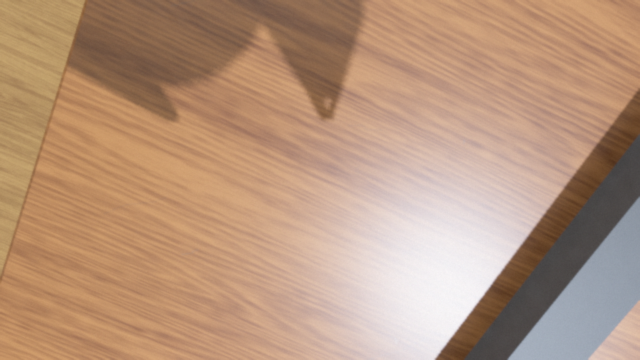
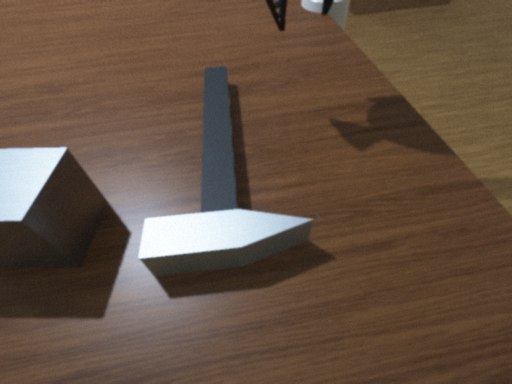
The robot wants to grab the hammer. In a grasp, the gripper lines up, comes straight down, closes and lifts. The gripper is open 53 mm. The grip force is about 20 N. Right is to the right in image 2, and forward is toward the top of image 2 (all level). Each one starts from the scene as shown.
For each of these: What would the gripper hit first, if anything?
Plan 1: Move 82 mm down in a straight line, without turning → Nothing
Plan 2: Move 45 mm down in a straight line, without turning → Nothing
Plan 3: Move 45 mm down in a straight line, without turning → Nothing
